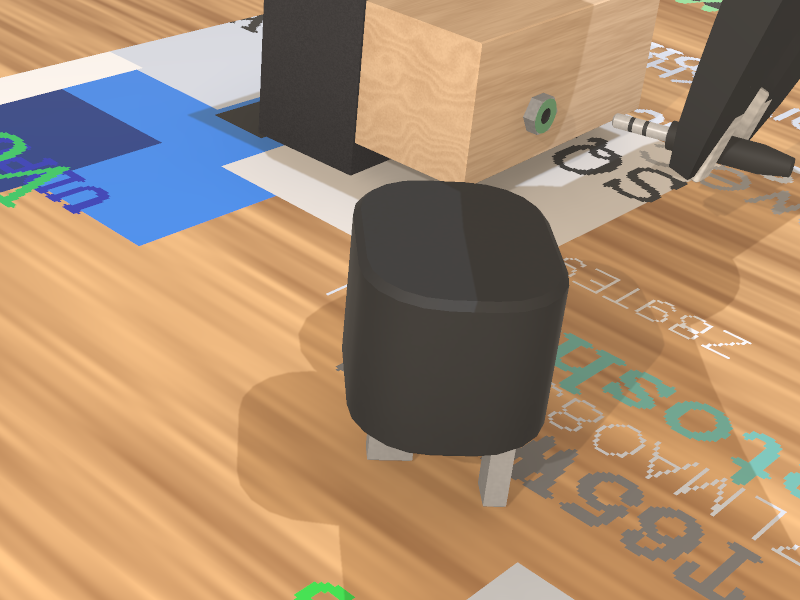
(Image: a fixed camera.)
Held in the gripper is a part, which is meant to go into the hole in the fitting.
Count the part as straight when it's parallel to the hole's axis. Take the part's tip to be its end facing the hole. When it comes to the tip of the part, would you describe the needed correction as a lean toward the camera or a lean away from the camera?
Away
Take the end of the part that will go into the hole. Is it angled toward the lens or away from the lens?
Toward the lens
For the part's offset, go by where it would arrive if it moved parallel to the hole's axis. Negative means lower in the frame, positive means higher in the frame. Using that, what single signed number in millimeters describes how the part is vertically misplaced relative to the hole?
+4.9 mm
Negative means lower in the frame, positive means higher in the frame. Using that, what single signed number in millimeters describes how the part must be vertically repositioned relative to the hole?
-4.9 mm
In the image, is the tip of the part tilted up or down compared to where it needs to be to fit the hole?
down
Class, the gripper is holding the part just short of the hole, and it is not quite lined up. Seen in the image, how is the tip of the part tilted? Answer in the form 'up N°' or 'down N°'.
down 6°
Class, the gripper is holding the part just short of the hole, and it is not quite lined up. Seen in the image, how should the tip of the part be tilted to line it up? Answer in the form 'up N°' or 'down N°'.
up 6°
